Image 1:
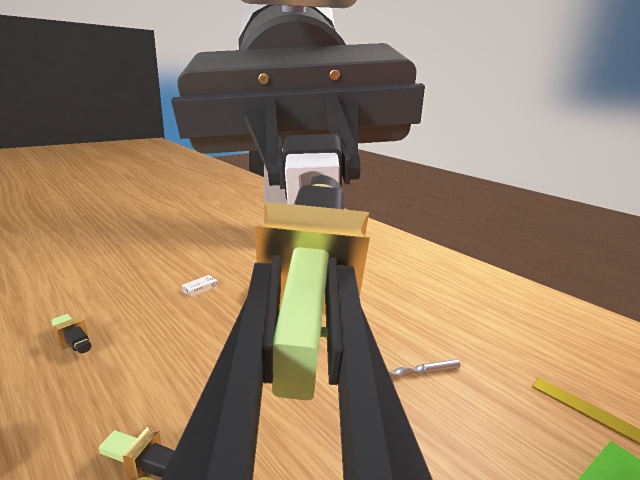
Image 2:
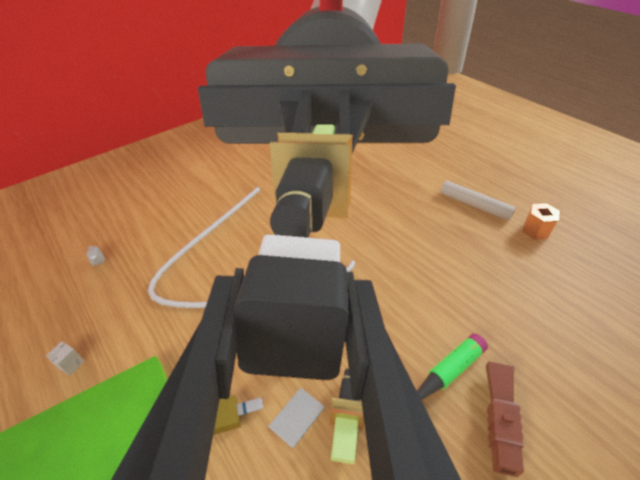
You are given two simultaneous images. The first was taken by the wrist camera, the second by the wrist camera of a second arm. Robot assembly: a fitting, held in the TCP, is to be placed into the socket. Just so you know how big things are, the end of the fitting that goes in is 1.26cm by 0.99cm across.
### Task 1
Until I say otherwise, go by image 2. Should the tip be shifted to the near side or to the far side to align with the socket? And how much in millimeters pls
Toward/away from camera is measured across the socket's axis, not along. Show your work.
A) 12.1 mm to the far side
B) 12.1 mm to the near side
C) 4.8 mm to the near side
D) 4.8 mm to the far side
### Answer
Image 2: tip at [292, 225], socket at [300, 267]
Image 1: tip at [322, 192], socket at [313, 190]
Let g be the gap along the axis, d the offset away from image 2's camera, and s the offset to the right in image 2
s ≈ -3.4 mm
In image 2 it looks 10.4 mm out along the axis: 0.61 g - 0.79 d - 0.02 s = 10.4
In image 1 it looks 0.6 mm out along the axis: 0.48 g + 0.87 d + 0.1 s = 0.6
Solving: g = 10.7 mm, d = -4.8 mm
=> D
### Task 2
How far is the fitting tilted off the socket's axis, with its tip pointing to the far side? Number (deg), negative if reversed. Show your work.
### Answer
Tip at [292, 225]
50 mm back along its center line: [320, 157]
If it were straight, that would be at [306, 154]
The difference has a component of 0.9 px to the far side
At about 2.61 px/mm, that's 0.9 / 2.61 = 0.3 mm
Its rear end leans asin(0.3 / 50) = 0° that way
=> 0
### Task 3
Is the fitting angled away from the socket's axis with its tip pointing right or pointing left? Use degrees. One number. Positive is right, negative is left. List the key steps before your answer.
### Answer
Tip at [292, 225]
50 mm back along its center line: [320, 157]
If it were straight, that would be at [306, 154]
The difference has a component of 14.5 px right
At about 2.76 px/mm, that's 14.5 / 2.76 = 5.3 mm
Its rear end leans asin(5.3 / 50) = 6° that way, so its tip points left
=> -6
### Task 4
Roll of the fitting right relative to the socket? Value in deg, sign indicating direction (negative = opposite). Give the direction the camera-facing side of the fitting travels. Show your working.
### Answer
Across its tip, its midline runs from [275, 224] to [310, 226]
Matched to the socket, that would run from [275, 223] to [310, 228]
So it's rolled about 5° left
=> -5
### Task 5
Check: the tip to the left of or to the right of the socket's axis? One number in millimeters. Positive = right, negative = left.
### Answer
-3.4
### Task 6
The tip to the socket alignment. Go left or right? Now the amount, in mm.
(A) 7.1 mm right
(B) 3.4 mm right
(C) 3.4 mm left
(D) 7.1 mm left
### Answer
B
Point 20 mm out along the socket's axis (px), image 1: [313, 223]
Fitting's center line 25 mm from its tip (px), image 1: [314, 241]
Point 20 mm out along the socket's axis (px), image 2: [305, 224]
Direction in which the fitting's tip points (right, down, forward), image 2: [-0.14, 0.52, -0.84]
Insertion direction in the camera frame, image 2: [-0.04, 0.55, -0.83]
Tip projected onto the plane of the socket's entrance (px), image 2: [288, 249]
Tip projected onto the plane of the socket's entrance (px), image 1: [321, 176]
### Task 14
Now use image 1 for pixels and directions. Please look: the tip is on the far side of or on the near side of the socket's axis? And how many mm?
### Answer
5.0 mm to the near side
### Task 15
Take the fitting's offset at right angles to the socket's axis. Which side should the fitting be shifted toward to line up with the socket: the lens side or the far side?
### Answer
the far side
